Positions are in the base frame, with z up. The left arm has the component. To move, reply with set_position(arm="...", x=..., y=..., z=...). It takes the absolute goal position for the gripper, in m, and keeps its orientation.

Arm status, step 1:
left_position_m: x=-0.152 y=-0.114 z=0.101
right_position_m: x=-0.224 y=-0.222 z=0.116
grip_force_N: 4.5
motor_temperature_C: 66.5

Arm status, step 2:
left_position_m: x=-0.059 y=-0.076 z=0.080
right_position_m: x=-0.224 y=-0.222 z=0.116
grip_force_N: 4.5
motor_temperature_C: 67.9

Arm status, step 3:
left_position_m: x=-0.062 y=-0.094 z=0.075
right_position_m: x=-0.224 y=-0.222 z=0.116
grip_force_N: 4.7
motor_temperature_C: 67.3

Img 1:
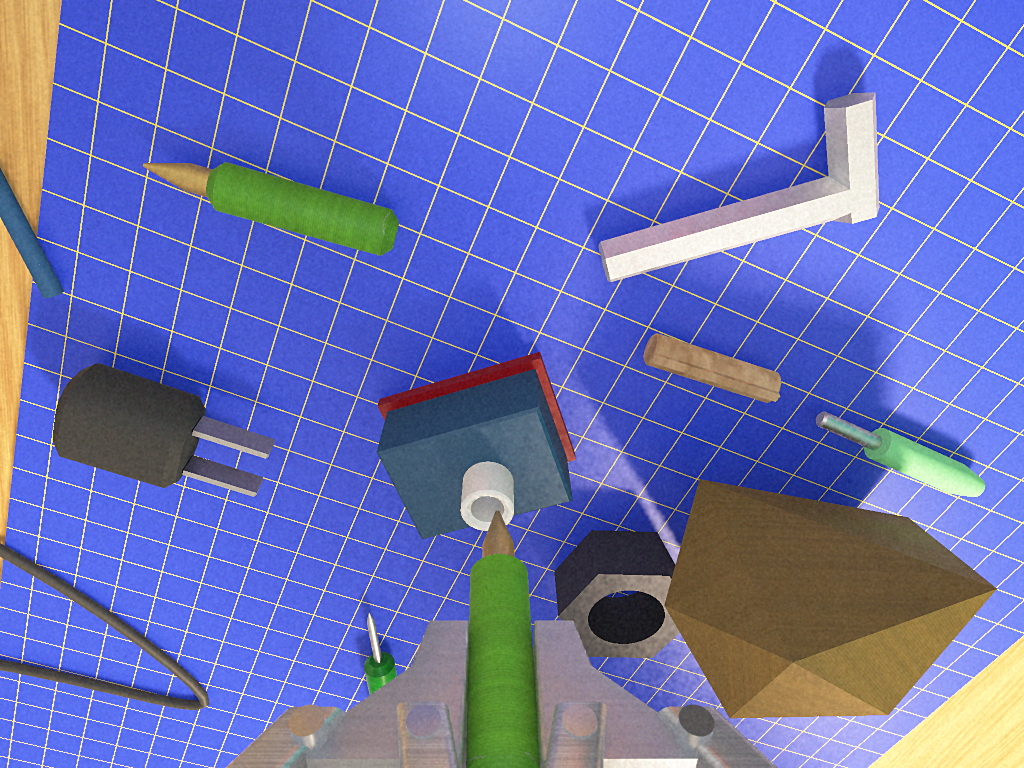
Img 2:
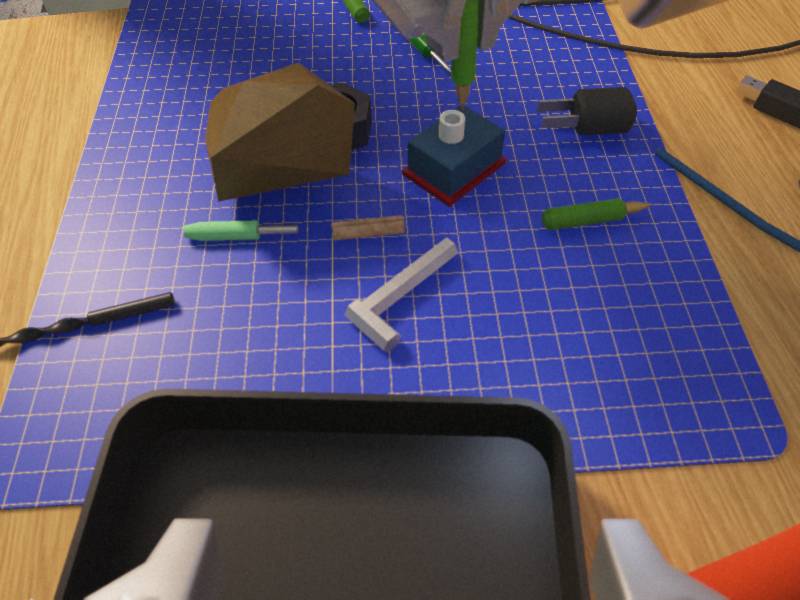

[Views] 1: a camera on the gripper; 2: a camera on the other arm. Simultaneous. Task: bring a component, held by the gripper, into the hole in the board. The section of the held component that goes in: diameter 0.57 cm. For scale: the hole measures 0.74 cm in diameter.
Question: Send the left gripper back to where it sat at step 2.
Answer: set_position(arm="left", x=-0.059, y=-0.076, z=0.080)
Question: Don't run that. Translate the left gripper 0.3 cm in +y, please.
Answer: set_position(arm="left", x=-0.062, y=-0.091, z=0.075)
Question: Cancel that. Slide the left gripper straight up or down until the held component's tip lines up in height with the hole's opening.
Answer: set_position(arm="left", x=-0.062, y=-0.094, z=0.062)
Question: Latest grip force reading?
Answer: 4.7 N
